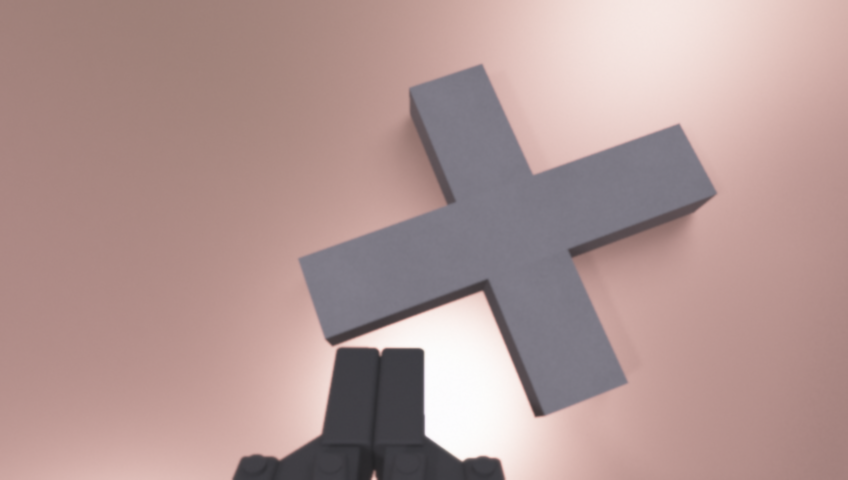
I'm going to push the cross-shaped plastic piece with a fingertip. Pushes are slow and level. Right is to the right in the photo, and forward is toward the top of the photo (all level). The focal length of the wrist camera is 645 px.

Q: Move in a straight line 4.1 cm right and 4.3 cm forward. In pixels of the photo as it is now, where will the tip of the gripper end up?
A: (533, 206)

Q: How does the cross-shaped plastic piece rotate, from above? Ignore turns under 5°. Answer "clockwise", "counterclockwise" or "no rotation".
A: no rotation

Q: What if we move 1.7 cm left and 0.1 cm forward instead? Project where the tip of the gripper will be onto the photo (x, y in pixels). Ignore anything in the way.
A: (314, 360)

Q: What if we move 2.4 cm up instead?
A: (374, 353)

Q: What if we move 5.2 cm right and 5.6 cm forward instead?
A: (571, 163)
